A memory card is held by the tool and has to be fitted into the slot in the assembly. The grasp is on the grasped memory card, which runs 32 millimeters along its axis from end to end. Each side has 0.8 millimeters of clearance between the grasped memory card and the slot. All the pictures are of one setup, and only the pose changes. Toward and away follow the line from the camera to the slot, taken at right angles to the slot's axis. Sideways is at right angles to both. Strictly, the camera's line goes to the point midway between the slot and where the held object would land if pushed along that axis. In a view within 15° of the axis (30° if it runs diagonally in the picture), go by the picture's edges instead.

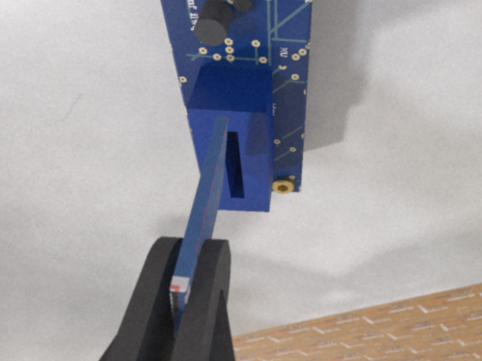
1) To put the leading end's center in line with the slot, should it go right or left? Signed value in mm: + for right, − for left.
3
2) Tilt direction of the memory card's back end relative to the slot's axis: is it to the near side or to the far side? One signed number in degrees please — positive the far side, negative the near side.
0
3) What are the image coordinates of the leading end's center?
[219, 155]
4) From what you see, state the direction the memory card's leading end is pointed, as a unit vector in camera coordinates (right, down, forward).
[0.01, -0.72, 0.69]
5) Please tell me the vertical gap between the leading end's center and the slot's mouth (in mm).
7

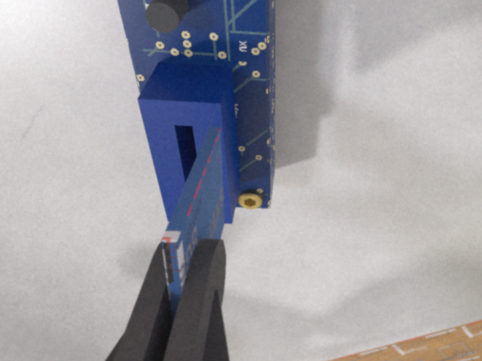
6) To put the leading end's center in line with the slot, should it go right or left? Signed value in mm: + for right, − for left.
-6
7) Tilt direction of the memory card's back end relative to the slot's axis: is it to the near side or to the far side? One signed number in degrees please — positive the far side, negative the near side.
-12
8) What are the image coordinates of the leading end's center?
[217, 176]
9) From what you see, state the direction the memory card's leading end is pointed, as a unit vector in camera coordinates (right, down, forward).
[-0.05, -0.46, 0.89]
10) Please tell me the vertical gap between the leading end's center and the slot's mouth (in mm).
5

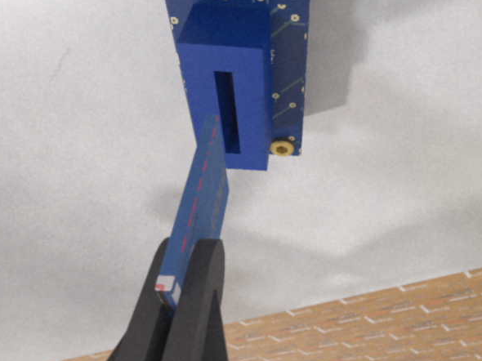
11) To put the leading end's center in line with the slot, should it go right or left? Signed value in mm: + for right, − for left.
0
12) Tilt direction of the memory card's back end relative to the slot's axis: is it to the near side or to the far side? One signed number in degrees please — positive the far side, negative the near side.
0
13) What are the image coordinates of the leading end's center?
[219, 155]
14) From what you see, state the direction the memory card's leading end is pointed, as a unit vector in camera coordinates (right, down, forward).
[0.01, -0.72, 0.69]
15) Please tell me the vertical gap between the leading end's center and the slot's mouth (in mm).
11

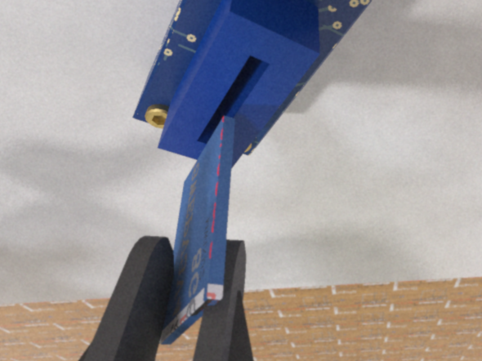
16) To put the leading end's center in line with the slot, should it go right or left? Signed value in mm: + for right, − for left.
3
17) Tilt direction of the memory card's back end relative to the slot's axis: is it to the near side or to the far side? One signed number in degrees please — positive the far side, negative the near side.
1
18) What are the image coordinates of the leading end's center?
[207, 152]
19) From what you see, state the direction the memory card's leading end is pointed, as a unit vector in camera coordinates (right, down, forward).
[-0.09, -0.76, 0.64]
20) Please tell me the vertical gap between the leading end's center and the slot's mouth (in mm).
3

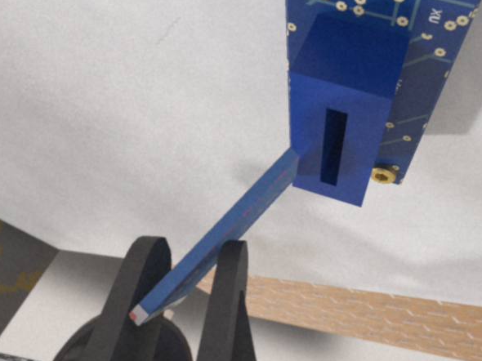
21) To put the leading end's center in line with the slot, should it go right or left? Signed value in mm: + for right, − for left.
6
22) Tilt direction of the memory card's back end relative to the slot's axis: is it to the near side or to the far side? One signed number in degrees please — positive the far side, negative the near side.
18
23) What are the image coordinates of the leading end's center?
[293, 164]
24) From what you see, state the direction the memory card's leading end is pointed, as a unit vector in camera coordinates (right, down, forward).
[0.66, -0.70, 0.28]
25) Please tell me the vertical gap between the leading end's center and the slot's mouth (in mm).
4

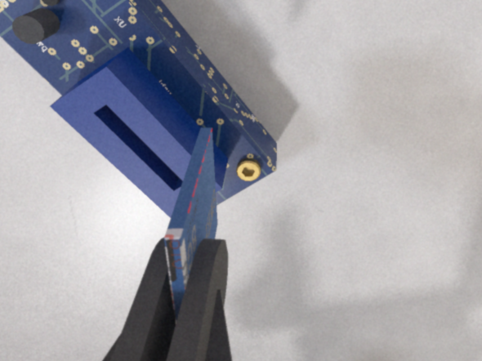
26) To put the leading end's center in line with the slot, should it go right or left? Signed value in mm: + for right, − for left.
-15
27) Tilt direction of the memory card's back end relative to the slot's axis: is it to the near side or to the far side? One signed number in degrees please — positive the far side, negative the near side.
-1
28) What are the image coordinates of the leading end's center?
[209, 178]
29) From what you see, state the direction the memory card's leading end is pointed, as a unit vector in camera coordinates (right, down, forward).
[-0.12, -0.44, 0.89]
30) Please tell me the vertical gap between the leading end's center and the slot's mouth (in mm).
11

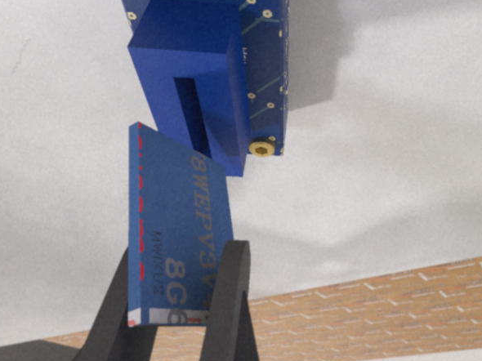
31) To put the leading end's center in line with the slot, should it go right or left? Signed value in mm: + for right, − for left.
1
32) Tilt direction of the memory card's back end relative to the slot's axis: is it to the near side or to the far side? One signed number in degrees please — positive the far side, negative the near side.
1
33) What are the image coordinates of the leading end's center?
[182, 147]
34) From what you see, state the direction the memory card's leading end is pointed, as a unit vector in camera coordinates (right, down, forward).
[-0.24, -0.82, 0.51]
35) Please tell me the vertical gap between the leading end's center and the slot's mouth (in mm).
5

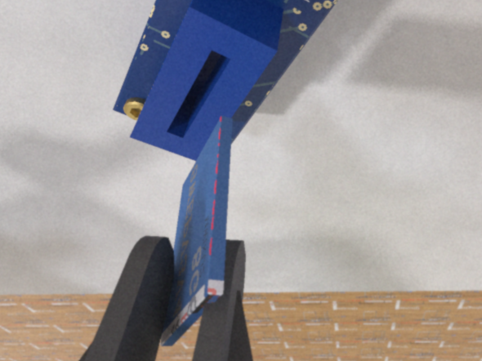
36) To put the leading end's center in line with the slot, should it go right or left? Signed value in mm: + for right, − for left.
-5
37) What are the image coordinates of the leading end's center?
[205, 153]
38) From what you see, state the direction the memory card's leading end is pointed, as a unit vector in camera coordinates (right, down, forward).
[-0.11, -0.74, 0.66]
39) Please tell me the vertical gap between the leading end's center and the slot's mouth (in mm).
7
